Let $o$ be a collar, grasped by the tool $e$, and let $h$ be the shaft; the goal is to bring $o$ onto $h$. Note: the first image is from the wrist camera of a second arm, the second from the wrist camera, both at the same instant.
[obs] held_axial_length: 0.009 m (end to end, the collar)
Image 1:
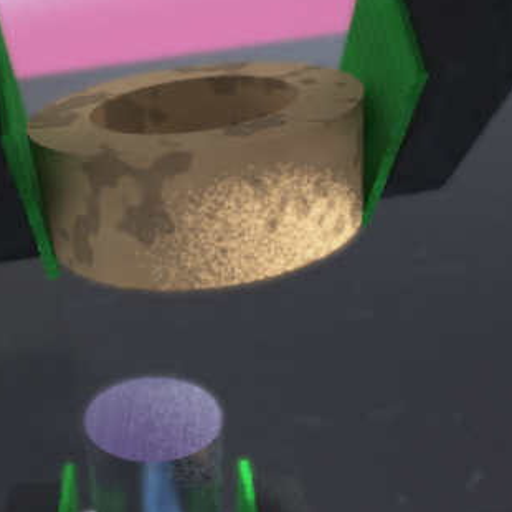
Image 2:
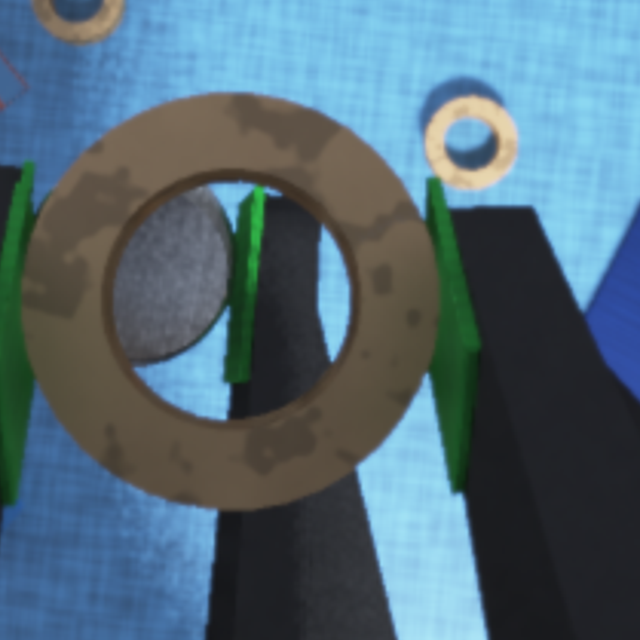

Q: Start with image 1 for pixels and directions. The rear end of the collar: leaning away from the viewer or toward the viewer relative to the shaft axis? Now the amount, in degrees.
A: Away, 4 degrees

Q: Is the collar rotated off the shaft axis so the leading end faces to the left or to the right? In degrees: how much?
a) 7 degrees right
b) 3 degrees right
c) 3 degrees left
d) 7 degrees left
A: a

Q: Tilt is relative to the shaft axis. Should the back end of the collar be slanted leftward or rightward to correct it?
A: It should be slanted rightward.

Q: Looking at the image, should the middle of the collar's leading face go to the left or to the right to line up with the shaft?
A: Left

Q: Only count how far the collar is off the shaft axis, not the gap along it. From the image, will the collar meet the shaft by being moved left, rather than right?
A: Yes
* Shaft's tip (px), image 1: (153, 416)
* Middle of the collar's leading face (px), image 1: (206, 224)
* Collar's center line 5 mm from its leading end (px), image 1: (199, 156)
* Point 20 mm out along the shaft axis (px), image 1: (145, 203)
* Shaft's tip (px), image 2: (142, 272)
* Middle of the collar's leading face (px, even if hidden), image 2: (231, 300)
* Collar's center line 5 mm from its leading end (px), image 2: (231, 299)
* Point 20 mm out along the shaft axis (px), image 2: (159, 289)
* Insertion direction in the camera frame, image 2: [-0.15, 0.00, 0.99]
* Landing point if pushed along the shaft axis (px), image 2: (204, 282)
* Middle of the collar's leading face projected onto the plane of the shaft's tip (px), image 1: (204, 417)

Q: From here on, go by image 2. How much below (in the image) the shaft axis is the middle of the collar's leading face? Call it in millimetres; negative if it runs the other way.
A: +0.8

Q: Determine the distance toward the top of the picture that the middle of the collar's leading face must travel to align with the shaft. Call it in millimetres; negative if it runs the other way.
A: +0.8

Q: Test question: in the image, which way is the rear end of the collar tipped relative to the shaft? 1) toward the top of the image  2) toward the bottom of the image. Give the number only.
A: 1

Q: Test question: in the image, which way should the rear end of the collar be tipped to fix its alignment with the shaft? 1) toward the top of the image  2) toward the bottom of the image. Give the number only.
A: 2
